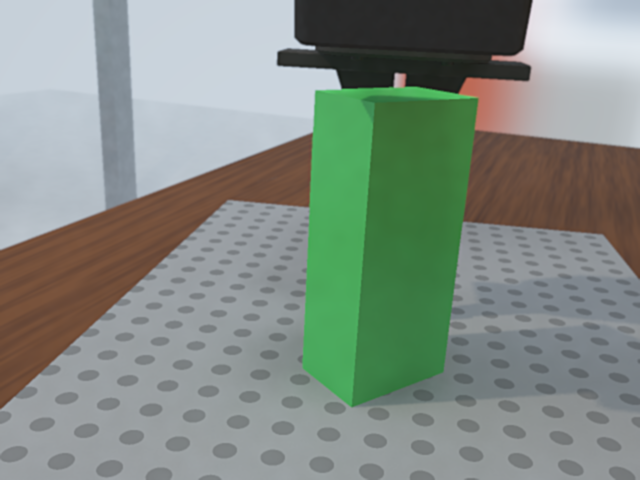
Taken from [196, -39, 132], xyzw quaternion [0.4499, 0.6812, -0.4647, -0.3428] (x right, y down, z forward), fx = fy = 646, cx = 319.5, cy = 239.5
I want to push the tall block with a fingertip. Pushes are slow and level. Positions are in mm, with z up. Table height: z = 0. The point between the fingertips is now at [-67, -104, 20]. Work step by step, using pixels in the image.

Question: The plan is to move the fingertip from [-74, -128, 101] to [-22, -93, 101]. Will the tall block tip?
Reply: Center of mass: [384, 242]
Path: [347, 88] to [396, 110]
The push is 101 mm up, and the edge of the base is 18 mm past the center of mass.
Tipping takes table friction over about 0.2, and most tables have more.
Answer: Yes
